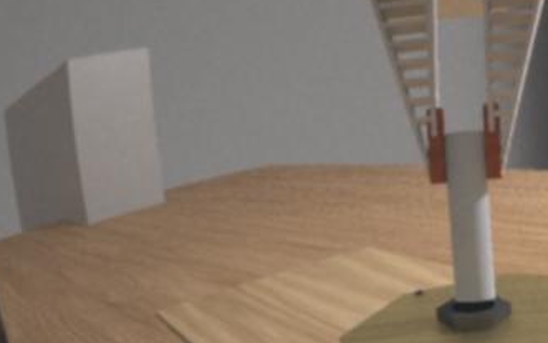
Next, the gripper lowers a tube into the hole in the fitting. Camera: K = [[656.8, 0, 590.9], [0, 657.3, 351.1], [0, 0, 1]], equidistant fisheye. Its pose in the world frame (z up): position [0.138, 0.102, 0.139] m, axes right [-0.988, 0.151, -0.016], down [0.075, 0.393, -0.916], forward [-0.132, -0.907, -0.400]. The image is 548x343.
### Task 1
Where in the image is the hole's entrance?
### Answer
(473, 305)
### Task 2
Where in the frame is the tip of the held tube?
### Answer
(475, 298)
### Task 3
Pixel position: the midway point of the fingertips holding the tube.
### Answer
(466, 181)
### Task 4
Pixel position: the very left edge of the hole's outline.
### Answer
(451, 307)
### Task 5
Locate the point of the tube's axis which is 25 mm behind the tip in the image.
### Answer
(471, 240)
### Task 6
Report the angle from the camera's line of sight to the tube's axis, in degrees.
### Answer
83°
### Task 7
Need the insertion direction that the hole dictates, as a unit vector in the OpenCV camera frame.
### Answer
[0.02, 0.92, 0.40]
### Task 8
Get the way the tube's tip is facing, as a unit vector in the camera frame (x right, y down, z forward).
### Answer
[0.05, 0.97, 0.22]
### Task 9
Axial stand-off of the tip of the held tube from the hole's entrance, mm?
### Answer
2 mm
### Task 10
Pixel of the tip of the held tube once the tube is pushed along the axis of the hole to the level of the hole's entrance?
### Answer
(475, 302)
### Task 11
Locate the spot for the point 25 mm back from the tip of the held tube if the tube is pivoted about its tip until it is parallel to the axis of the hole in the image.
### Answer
(471, 242)
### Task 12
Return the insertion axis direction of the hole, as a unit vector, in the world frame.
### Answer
[0.00, 0.00, -1.00]
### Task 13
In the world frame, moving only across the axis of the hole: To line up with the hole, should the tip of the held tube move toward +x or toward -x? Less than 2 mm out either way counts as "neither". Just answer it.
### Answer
neither
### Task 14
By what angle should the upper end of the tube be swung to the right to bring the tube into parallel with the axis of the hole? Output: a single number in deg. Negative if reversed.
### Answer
0
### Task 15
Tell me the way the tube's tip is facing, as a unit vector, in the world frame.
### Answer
[-0.01, 0.19, -0.98]
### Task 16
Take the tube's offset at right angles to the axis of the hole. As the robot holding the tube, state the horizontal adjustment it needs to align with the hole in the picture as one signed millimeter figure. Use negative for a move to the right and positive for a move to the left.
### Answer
+1 mm
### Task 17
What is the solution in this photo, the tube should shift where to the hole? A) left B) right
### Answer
A
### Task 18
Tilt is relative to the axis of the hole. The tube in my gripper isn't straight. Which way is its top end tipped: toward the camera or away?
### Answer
Away from the camera.
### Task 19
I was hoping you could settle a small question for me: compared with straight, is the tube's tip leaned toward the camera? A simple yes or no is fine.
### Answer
Yes
